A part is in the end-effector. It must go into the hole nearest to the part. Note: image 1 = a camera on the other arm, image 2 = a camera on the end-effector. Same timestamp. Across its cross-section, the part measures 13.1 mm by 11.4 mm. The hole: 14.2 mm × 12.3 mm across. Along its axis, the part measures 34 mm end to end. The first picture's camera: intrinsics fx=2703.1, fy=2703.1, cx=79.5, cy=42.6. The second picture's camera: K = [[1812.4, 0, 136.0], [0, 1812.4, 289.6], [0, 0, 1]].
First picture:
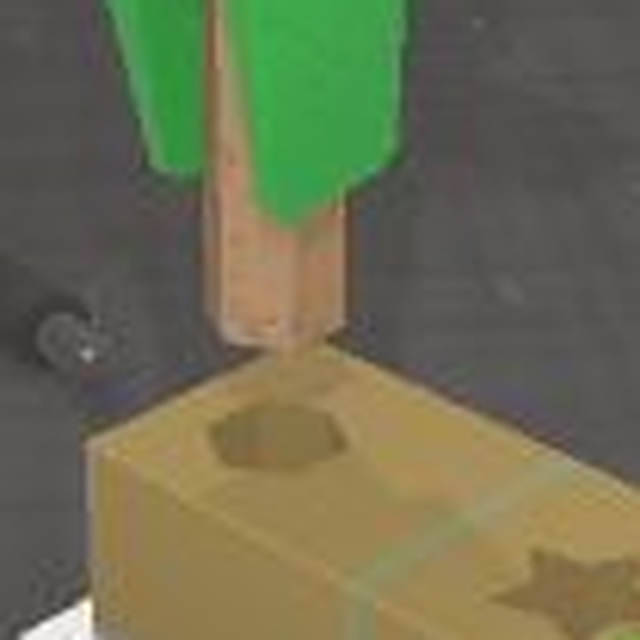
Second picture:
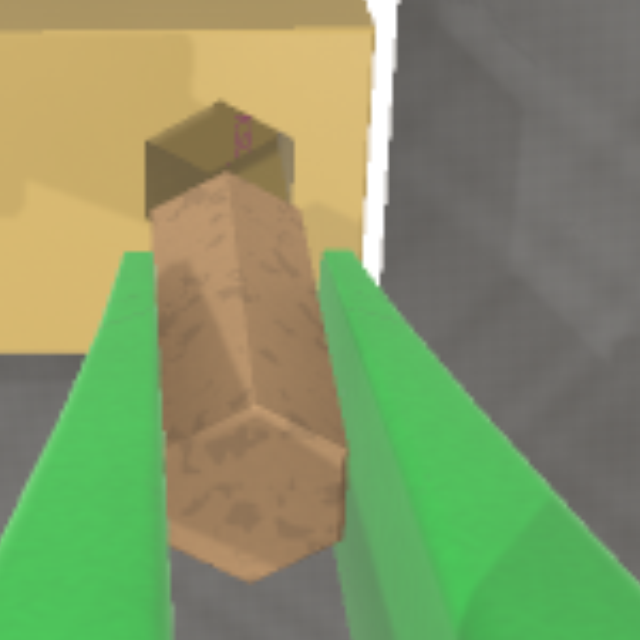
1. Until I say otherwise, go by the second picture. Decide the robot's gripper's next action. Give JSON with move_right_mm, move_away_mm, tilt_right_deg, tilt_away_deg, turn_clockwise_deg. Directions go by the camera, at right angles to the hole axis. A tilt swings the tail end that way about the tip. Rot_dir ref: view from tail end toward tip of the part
{"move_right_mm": 0.1, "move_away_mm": 0.1, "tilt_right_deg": 0, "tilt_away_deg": 0, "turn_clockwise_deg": 0}
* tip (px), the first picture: (274, 321)
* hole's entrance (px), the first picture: (275, 437)
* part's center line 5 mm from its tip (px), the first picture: (274, 272)
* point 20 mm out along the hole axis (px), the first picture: (272, 245)
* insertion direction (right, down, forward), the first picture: [0.04, 0.93, 0.38]
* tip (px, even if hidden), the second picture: (224, 245)
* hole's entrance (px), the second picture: (219, 179)
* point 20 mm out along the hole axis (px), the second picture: (232, 293)
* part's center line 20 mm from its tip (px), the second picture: (239, 379)
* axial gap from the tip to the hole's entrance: 12.3 mm
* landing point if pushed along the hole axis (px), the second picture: (217, 179)
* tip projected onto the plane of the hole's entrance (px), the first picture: (276, 438)
